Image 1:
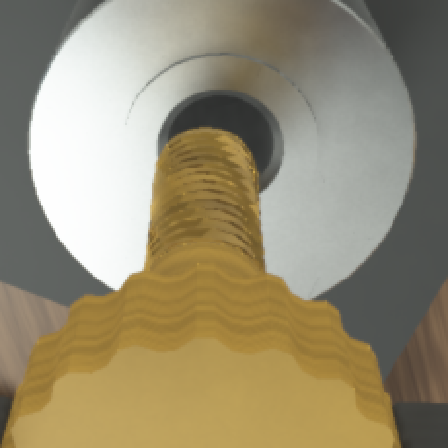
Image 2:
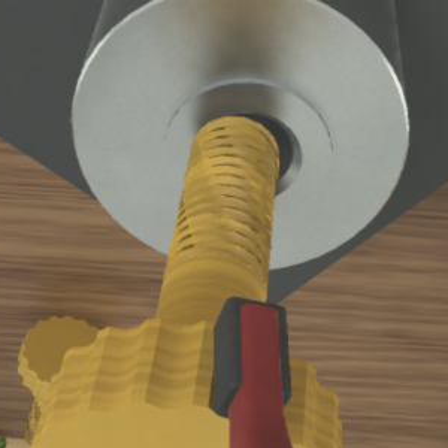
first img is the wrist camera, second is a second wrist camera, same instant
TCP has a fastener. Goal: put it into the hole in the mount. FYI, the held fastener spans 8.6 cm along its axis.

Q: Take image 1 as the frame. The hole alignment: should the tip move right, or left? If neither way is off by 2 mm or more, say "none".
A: Right

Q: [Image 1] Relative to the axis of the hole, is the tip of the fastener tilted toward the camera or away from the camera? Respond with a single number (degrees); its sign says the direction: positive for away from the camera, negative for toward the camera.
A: -2

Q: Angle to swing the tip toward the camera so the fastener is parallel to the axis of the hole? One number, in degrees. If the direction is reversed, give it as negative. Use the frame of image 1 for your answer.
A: -2

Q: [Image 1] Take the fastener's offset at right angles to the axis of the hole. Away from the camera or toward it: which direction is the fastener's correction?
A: Toward the camera.

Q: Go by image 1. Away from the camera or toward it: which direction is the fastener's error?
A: Away from the camera.

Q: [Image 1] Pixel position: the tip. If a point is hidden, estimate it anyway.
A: [205, 171]

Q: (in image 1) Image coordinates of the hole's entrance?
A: [220, 149]

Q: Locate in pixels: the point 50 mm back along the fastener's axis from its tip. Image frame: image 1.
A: [203, 324]

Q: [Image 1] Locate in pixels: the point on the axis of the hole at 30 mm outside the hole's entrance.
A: [221, 221]

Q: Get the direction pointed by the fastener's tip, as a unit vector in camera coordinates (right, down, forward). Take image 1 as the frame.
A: [0.01, -0.41, 0.91]

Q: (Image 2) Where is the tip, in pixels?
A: [235, 153]

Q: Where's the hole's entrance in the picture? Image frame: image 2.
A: [247, 158]

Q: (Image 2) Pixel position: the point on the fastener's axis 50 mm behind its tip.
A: [209, 320]

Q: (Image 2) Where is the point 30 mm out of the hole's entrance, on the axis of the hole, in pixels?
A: [239, 250]

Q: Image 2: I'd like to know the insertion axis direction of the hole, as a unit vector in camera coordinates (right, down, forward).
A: [0.08, -0.80, 0.60]

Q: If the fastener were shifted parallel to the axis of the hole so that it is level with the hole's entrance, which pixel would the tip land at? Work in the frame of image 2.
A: [236, 144]

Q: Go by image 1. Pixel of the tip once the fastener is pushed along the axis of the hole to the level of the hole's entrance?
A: [206, 165]
